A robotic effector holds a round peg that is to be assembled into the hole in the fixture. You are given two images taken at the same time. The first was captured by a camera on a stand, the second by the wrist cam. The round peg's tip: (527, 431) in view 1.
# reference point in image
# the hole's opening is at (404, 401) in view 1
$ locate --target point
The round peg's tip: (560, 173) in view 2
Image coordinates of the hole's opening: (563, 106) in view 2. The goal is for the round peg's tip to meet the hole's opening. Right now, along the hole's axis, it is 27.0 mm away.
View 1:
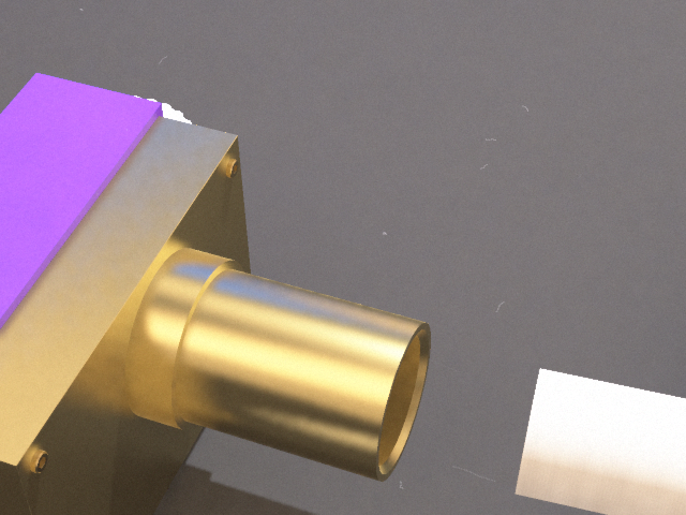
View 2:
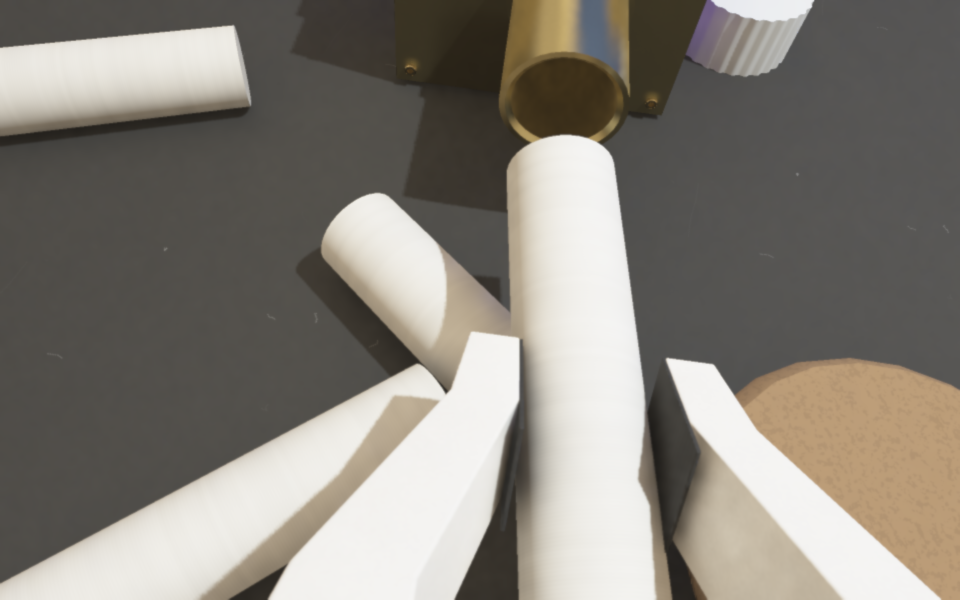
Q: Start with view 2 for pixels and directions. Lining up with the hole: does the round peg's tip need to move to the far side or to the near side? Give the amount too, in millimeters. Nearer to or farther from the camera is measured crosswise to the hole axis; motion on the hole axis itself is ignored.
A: 2 mm to the far side

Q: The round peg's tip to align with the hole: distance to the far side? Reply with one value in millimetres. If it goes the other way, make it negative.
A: 2

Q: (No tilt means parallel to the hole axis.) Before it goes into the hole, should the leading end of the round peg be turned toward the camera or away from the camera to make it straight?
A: away
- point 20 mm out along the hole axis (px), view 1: (494, 428)
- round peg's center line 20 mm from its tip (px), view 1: (624, 452)
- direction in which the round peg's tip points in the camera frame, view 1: [-0.97, -0.19, 0.16]
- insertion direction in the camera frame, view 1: [-0.93, -0.25, 0.27]
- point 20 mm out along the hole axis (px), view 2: (559, 159)
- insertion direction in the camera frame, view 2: [0.11, -0.83, 0.54]
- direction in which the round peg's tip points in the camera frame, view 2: [0.00, -0.86, 0.51]
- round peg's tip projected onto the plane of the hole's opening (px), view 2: (564, 100)
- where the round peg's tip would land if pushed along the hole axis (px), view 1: (404, 395)
